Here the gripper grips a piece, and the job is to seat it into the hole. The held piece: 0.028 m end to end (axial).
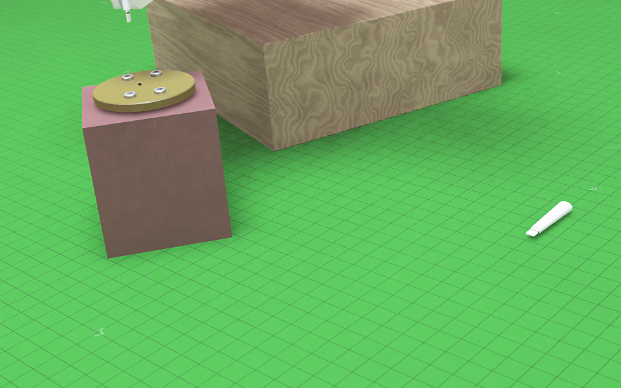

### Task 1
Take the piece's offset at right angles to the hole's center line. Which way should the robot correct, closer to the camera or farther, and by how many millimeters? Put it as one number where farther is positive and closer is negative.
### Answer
-7.6 mm

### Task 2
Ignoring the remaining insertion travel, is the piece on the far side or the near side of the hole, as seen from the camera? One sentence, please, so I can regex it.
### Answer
It is on the far side.
